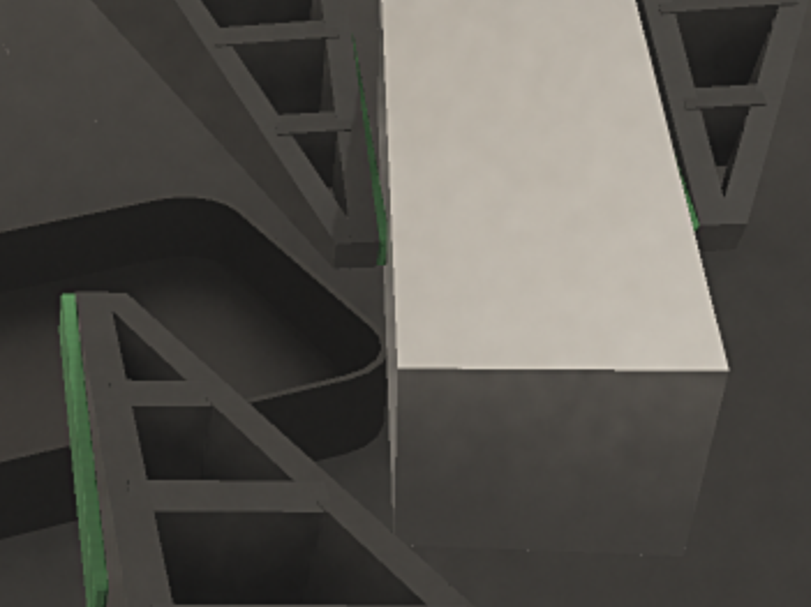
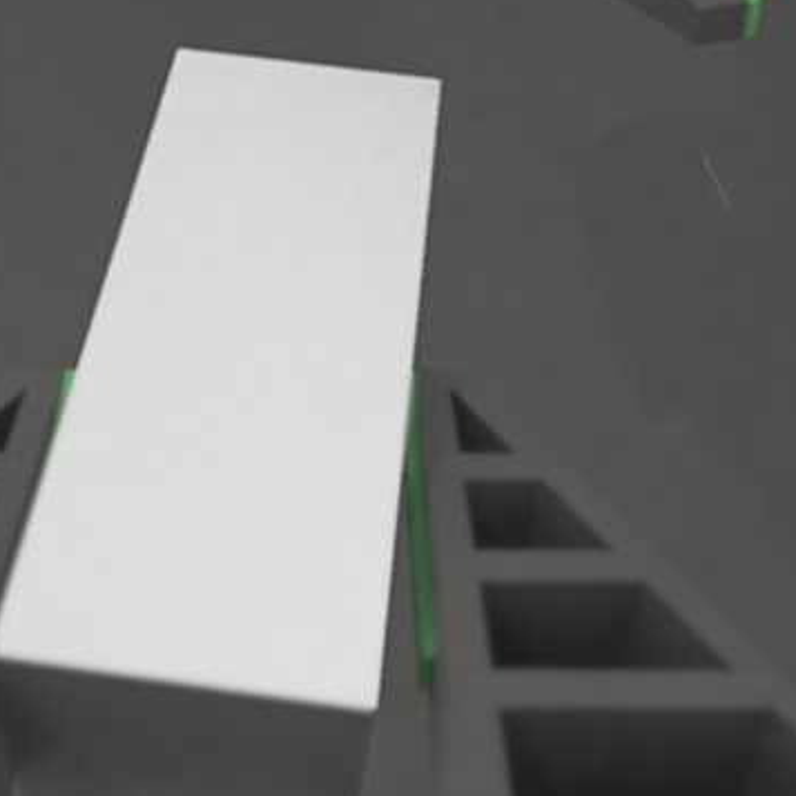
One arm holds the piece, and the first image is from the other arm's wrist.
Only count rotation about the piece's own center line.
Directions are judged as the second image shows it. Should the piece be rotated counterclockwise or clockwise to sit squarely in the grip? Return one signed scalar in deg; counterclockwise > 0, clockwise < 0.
3.5
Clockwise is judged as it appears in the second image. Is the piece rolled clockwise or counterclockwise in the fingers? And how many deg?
3.5 deg clockwise
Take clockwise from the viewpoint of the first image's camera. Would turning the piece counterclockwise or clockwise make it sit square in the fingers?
clockwise
